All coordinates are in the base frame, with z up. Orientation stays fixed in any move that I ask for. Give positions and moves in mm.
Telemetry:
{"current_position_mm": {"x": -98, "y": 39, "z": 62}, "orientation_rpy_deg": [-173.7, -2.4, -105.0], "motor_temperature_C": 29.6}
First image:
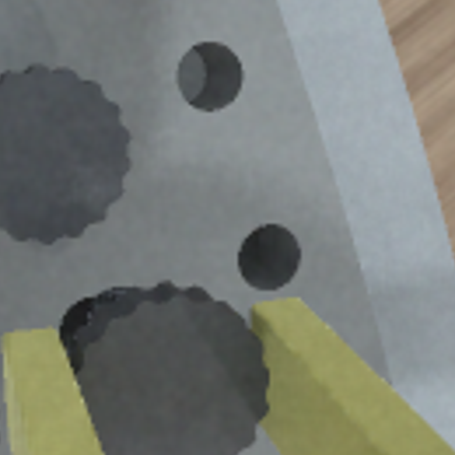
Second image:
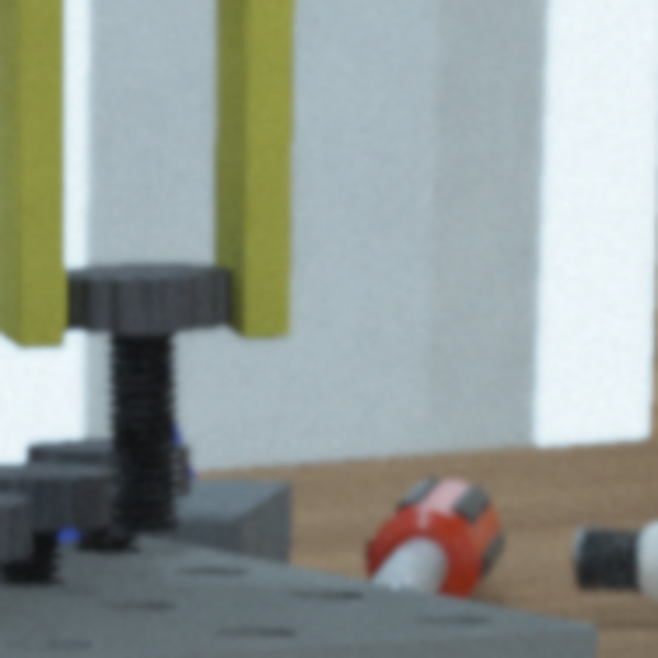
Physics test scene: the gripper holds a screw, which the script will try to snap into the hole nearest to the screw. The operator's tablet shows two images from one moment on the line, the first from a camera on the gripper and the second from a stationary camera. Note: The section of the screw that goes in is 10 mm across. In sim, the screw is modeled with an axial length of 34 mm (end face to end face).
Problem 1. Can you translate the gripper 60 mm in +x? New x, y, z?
{"x": -38, "y": 39, "z": 62}
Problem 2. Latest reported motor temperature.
29.6 C
